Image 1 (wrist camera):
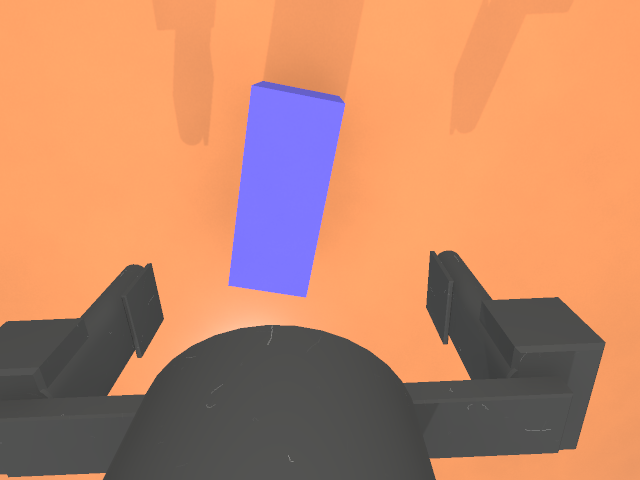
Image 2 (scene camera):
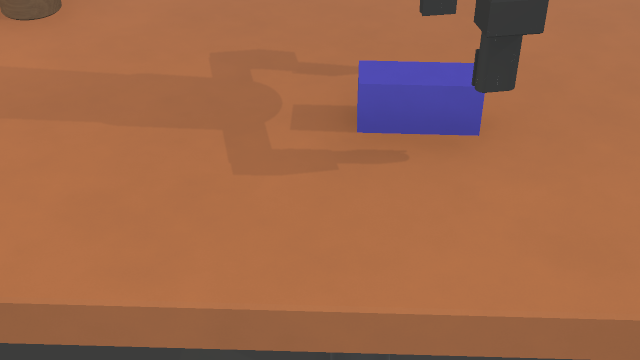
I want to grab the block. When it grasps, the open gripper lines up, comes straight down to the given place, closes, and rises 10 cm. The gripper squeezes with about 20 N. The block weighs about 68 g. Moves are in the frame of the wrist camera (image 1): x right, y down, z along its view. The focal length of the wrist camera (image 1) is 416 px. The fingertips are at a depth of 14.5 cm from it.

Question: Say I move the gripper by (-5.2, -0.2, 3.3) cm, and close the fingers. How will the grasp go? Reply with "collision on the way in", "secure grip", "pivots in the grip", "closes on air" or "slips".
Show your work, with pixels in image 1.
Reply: Open fingertips: (66, 277) and (286, 268)
Their height above the table: 1.5 cm
Way in: a finger hits the block at (284, 263).
Answer: collision on the way in

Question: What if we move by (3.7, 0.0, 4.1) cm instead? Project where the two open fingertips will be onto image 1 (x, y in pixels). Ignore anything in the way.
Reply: (277, 280) and (487, 271)

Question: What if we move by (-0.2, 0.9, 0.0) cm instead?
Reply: (154, 318) and (423, 306)

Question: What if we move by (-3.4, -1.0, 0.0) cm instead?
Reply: (61, 263) and (330, 251)

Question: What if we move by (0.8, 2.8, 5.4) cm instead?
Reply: (217, 336) and (414, 327)
